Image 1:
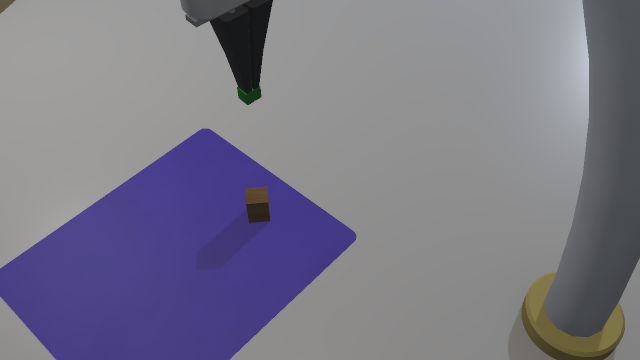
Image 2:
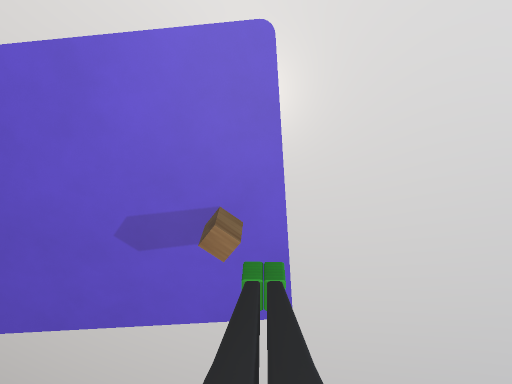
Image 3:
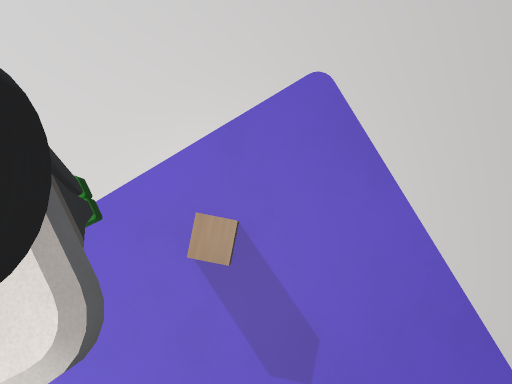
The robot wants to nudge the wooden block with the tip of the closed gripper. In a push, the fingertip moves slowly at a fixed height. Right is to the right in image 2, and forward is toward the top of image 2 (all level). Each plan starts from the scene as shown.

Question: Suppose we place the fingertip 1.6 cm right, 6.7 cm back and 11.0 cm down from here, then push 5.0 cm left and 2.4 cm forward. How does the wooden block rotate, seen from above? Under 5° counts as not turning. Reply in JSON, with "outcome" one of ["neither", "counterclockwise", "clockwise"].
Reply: {"outcome": "clockwise"}

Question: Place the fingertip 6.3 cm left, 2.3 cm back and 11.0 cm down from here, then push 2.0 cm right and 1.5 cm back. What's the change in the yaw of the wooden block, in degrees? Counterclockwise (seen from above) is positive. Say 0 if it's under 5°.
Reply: 36

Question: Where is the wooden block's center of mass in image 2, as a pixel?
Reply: [221, 233]
